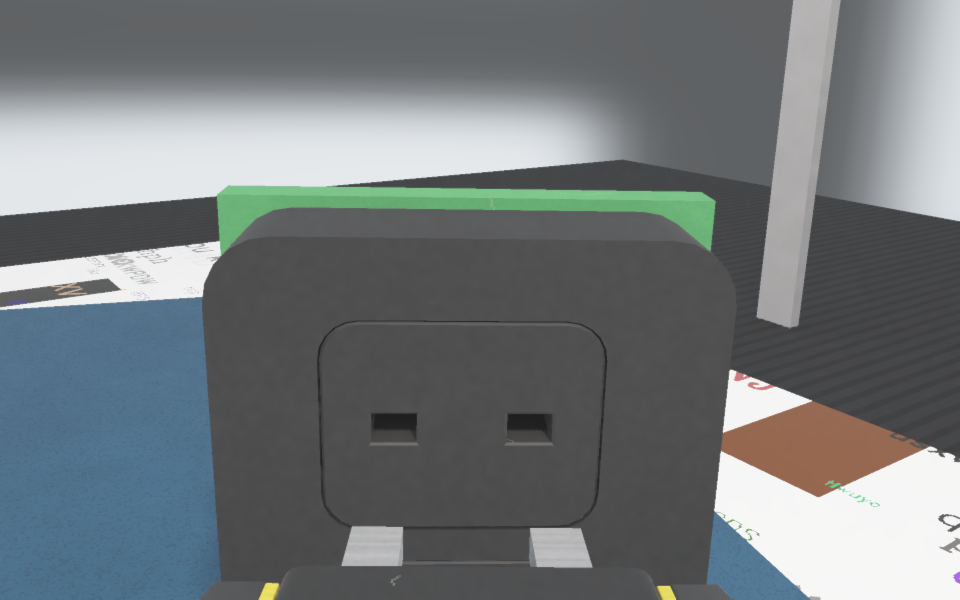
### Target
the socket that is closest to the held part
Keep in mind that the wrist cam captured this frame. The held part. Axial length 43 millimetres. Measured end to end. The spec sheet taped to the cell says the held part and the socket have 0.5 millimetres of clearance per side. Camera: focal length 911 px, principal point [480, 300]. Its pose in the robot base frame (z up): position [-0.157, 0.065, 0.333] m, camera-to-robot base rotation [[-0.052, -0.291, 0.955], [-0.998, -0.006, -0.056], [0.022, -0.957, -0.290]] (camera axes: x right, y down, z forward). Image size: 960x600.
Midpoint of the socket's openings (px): [462, 429]
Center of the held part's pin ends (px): [466, 540]
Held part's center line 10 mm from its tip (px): [467, 579]
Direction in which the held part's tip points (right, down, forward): [-0.02, -0.18, 0.98]
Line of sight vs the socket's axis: 25 deg

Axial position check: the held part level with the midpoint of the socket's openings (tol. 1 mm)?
No
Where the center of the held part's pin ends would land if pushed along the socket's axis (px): [459, 423]
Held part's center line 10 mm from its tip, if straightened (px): [469, 588]

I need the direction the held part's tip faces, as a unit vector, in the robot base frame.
[0.99, -0.03, -0.11]

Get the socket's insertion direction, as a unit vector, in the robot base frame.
[1.00, -0.01, 0.00]

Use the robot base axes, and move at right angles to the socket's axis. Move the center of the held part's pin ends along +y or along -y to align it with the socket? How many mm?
-y, 0.4 mm

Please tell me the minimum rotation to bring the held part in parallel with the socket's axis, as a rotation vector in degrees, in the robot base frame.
[0, -6, 1]

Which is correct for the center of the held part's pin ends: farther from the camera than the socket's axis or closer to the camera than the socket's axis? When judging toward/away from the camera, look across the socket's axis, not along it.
Closer

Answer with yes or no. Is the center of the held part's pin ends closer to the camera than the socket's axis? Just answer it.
Yes

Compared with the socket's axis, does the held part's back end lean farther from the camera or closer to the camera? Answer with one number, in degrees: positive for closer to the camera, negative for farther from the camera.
6

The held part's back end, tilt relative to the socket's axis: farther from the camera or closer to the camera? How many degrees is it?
Closer, 6 deg
